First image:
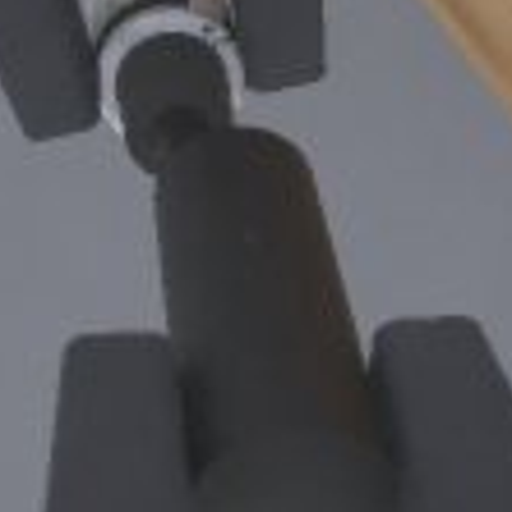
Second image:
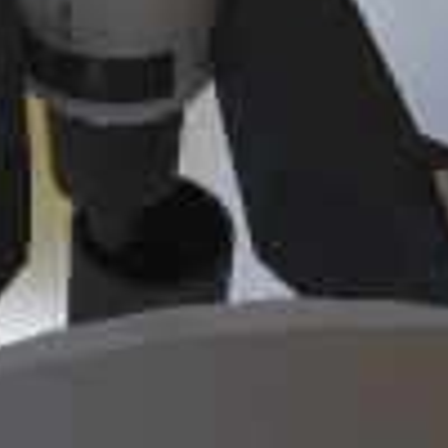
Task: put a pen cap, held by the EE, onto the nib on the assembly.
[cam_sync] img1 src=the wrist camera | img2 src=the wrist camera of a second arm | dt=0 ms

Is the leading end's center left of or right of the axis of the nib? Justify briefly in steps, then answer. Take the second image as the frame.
Leading end at (152, 226), nib at (113, 234)
Gap along the axis ≈ 2.1 mm
Pushed straight on, it lands at (152, 210)
Its miss has a component of 39.0 px right
Scale that way ≈ 10.18 px/mm
Offset = 39.0 / 10.18 = 3.8 mm
Answer: Right
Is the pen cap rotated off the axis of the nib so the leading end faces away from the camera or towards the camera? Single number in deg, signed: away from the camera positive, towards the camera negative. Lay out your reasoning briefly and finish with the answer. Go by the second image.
Leading end at (152, 226)
10 mm back along its center line: (147, 293)
If it were straight, that would be at (149, 297)
The difference has a component of 3.8 px away from the camera
At about 7.02 px/mm, that's 3.8 / 7.02 = 0.5 mm
Its tail end leans asin(0.5 / 10) = 3° that way, so its leading end points towards the camera
Answer: -3
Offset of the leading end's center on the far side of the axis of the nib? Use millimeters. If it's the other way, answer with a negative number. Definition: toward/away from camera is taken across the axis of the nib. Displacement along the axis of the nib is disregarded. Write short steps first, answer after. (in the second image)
The second image: leading end at (152, 226), nib at (113, 234)
The first image: leading end at (233, 194), nib at (185, 168)
Let g be the gap along the axis, d the offset away from the second image's camera, and s the offset to the right in the second image
s ≈ 3.8 mm
In the second image it looks -0.9 mm out along the axis: 0.73 g - 0.68 d + 0.01 s = -0.9
In the first image it looks 3.4 mm out along the axis: 0.48 g + 0.86 d - 0.18 s = 3.4
Solving: g = 2.1 mm, d = 3.6 mm
Answer: 3.6
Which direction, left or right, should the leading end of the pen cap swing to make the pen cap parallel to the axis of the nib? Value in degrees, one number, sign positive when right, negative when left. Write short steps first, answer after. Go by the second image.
Leading end at (152, 226)
10 mm back along its center line: (147, 293)
If it were straight, that would be at (149, 297)
The difference has a component of 2.2 px left
At about 9.62 px/mm, that's 2.2 / 9.62 = 0.2 mm
Its tail end leans asin(0.2 / 10) = 1° that way, so its leading end points right
Answer: -1
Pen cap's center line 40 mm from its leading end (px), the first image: (285, 464)
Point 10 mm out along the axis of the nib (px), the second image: (112, 307)
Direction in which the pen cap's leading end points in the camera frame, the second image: [-0.02, -0.82, -0.57]
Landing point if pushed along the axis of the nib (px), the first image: (231, 184)
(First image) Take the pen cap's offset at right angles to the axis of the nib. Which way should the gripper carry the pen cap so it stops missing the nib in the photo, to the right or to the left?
It should carry it to the left.
